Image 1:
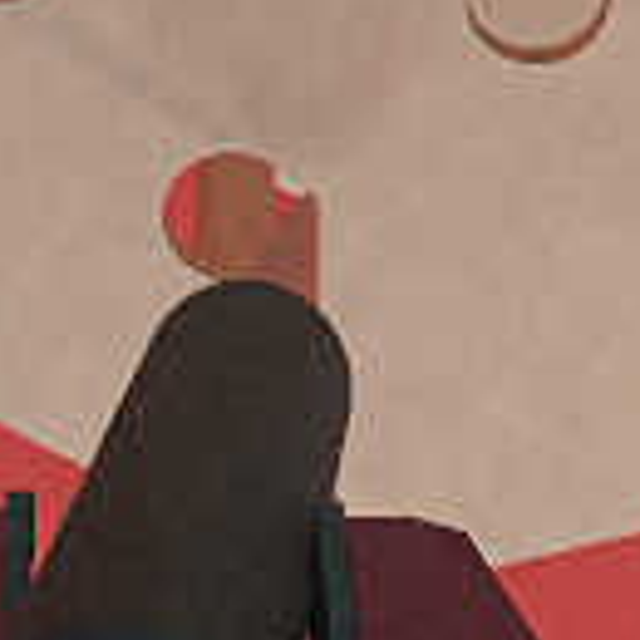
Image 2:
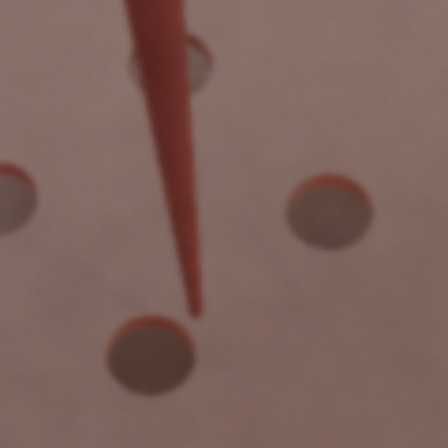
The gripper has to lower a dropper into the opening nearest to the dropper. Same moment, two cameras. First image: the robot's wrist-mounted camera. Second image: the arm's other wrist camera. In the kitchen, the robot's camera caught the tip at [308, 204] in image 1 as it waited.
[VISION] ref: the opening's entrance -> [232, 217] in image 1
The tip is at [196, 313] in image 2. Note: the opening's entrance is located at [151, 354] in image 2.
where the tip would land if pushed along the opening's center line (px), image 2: [197, 328]
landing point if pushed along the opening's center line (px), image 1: [307, 180]
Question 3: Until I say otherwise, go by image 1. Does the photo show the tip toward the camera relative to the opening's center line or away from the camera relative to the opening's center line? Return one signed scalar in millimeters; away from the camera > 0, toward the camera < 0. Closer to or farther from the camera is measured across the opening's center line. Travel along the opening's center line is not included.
-2.2
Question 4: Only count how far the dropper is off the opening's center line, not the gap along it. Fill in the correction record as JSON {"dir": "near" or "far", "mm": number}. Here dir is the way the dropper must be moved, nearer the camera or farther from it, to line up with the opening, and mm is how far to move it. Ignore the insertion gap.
{"dir": "far", "mm": 2.2}
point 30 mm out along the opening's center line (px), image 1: [230, 516]
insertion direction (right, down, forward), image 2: [0.05, 0.52, 0.85]
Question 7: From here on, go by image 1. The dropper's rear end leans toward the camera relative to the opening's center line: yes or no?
yes
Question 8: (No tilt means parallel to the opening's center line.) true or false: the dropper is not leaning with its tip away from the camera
false
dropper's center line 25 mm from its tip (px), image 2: [165, 84]
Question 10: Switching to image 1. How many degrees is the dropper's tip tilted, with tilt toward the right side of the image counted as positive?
4°
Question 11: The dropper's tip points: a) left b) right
b
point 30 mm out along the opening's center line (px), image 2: [140, 171]
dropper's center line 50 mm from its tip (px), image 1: [242, 398]
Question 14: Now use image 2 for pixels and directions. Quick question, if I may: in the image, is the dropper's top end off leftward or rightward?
It is off 4° leftward.
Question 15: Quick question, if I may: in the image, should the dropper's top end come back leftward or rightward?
It should come back 4° rightward.
